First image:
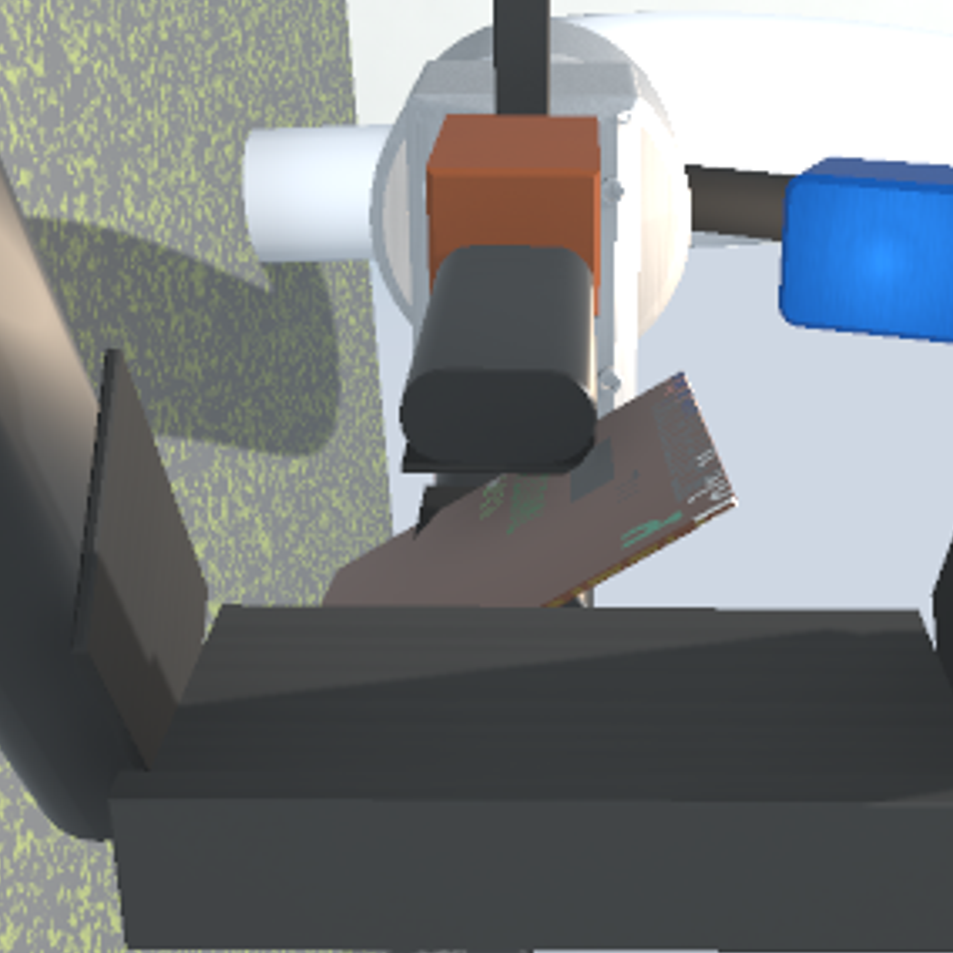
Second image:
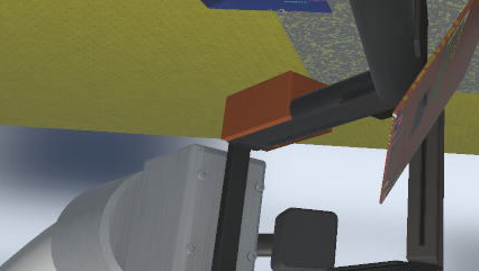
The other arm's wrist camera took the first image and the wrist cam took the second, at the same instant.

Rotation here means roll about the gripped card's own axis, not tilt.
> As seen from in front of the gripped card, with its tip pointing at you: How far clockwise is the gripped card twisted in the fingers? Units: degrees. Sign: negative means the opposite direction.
-30
